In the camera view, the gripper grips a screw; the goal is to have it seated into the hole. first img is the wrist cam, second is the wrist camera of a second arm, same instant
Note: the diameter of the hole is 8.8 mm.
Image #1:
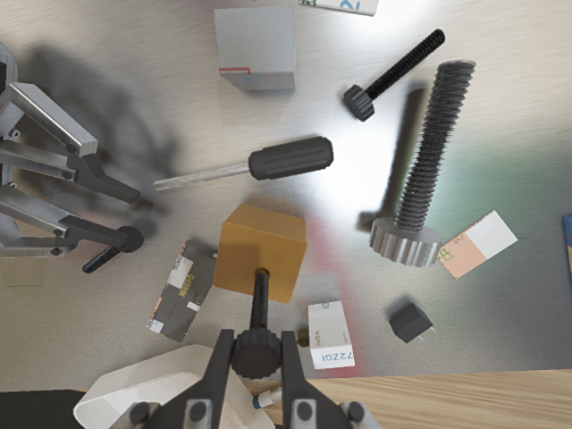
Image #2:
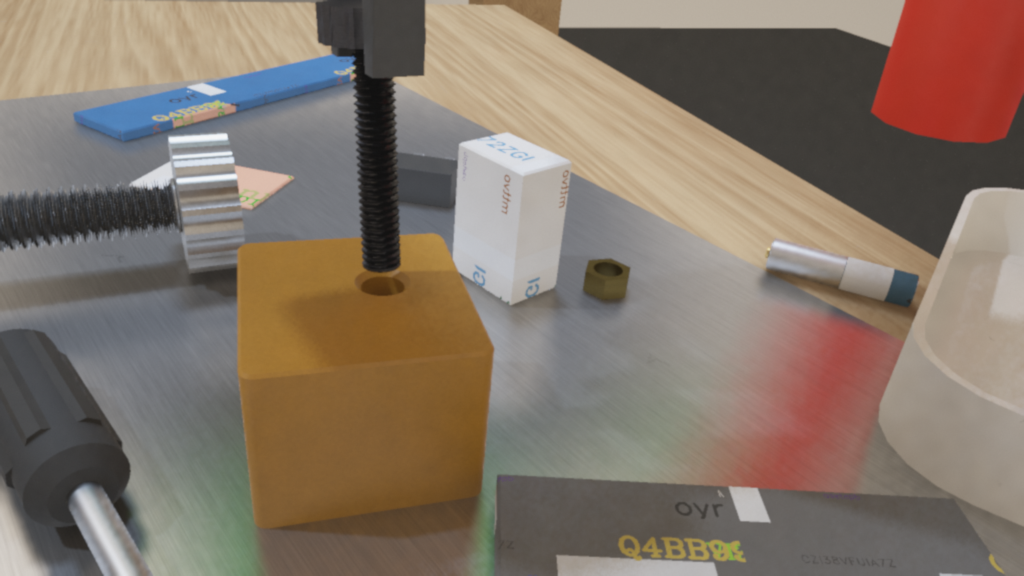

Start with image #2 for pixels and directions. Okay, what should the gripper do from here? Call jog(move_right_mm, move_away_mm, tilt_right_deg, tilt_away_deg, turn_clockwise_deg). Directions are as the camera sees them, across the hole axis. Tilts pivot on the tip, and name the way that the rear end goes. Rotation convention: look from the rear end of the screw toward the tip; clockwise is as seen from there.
jog(0.2, -0.7, 2, -6, 0)
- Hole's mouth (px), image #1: (261, 275)
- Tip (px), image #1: (261, 278)
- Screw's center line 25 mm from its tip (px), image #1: (259, 311)
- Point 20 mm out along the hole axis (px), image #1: (255, 298)
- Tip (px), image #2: (381, 265)
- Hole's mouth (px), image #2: (382, 281)
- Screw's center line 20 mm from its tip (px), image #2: (377, 169)
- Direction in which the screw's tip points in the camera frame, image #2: [-0.03, 0.91, 0.41]
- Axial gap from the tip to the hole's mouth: 3.3 mm
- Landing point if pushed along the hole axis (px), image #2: (381, 280)
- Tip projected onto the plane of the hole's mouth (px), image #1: (262, 275)
